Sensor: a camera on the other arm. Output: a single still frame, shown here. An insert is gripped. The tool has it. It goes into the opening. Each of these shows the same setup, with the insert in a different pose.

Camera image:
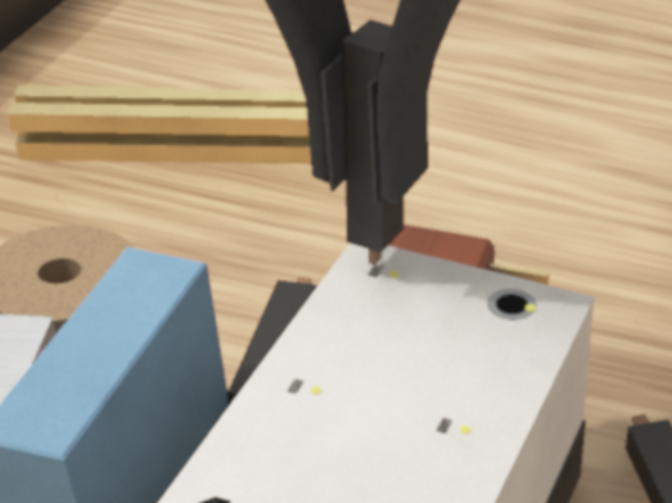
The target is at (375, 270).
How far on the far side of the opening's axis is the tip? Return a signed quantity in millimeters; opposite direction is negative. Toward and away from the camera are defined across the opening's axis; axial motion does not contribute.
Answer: 1.4

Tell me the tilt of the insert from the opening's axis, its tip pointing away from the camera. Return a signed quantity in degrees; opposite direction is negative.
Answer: -2.5
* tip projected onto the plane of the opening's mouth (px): (375, 266)

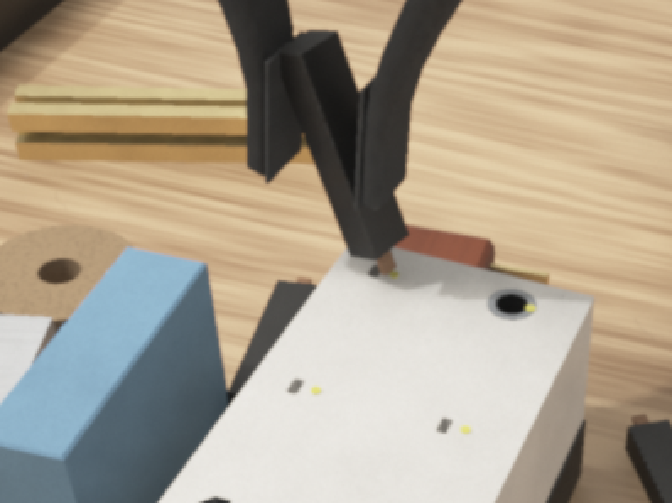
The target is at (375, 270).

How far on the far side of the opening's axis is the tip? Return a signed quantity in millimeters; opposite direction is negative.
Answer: -1.3

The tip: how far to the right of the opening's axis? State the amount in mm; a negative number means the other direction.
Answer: 2.7

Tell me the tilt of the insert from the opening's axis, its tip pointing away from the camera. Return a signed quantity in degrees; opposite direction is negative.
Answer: -10.3
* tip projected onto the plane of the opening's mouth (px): (389, 274)

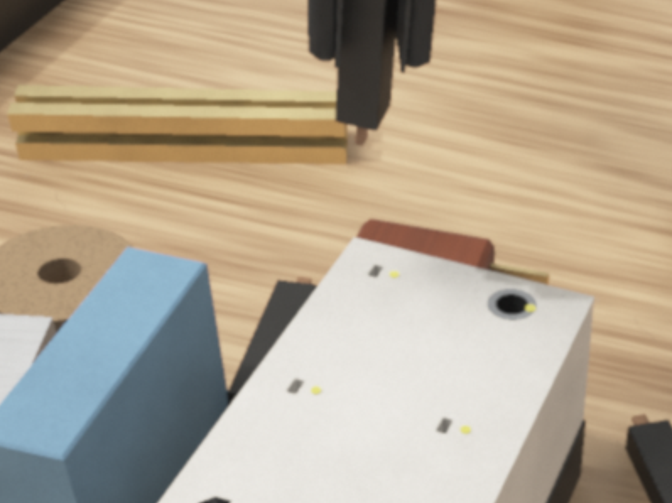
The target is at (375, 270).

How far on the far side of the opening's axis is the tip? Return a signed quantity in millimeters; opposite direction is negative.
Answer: 1.3

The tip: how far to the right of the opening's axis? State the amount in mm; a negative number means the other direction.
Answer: -1.4
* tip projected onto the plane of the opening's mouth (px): (368, 266)

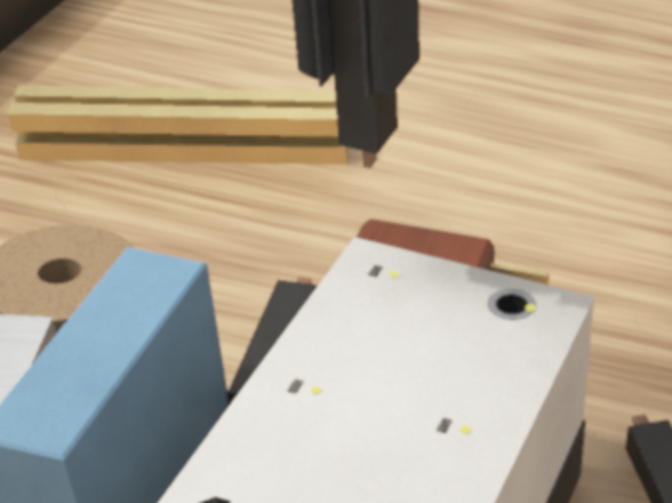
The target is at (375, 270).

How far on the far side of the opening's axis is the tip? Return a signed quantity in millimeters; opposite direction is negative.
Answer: 0.0

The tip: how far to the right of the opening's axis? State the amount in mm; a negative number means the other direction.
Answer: 0.0

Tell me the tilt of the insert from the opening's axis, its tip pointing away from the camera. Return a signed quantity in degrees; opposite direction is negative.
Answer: 0.0
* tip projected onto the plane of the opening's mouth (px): (375, 270)

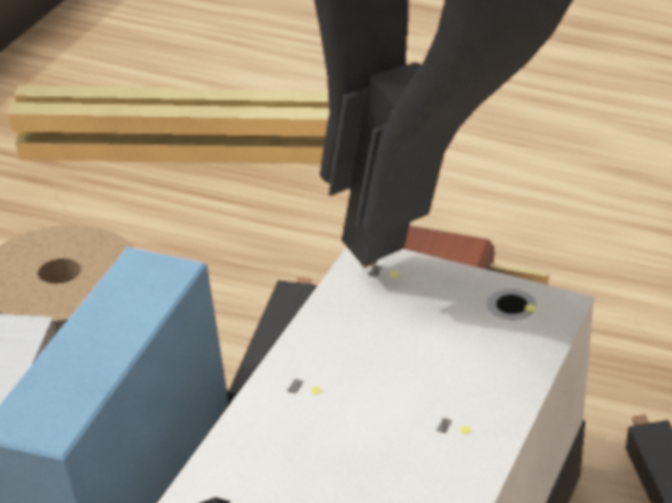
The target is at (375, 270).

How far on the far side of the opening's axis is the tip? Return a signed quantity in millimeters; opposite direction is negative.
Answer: 0.3

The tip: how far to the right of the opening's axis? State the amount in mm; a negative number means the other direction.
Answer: -1.4

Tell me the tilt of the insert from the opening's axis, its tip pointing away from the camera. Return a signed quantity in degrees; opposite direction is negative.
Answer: 12.5
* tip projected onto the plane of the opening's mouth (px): (369, 269)

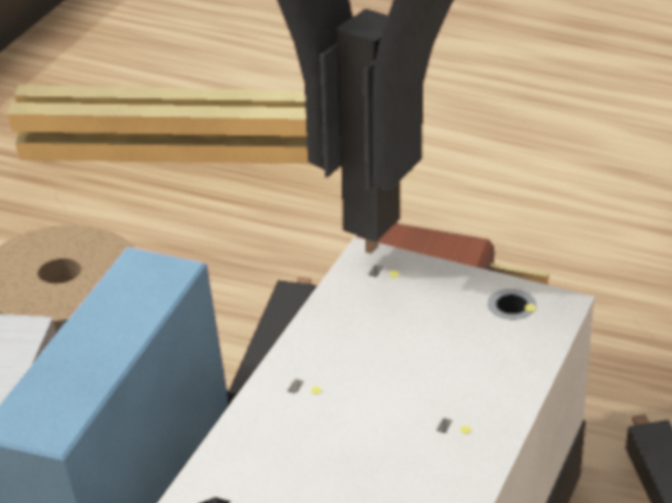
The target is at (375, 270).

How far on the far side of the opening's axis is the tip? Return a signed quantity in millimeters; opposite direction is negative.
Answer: 3.4

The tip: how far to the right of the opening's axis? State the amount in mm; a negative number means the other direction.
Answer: -0.5

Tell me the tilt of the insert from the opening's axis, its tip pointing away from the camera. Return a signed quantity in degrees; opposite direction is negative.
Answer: -2.2
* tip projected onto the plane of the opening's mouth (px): (372, 260)

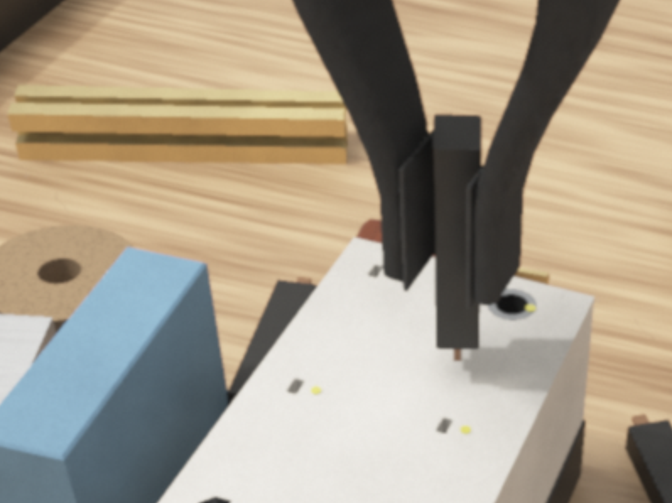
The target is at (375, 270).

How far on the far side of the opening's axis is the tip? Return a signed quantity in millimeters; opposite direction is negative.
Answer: -29.2

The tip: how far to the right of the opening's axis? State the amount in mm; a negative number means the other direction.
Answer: 15.4

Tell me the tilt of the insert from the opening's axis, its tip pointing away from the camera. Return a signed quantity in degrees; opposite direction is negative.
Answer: 0.0
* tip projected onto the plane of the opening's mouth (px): (457, 364)

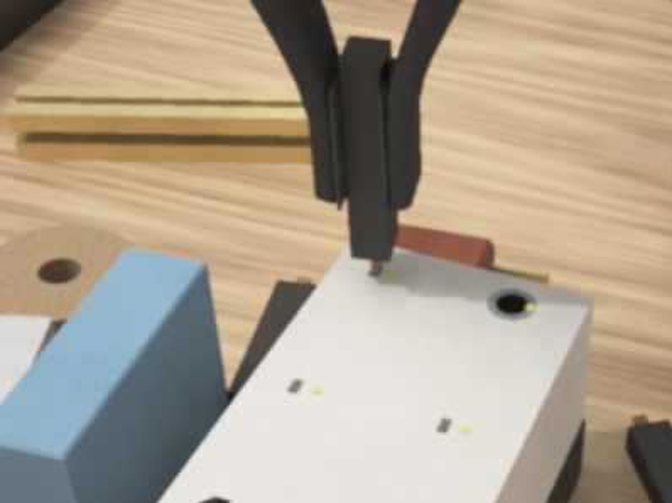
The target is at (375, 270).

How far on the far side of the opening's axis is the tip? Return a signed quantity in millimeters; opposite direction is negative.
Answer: 0.2

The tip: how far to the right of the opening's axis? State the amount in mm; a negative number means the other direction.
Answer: 0.1

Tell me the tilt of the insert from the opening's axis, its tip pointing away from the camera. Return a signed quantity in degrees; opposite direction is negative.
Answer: 0.0
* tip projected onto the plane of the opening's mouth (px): (376, 269)
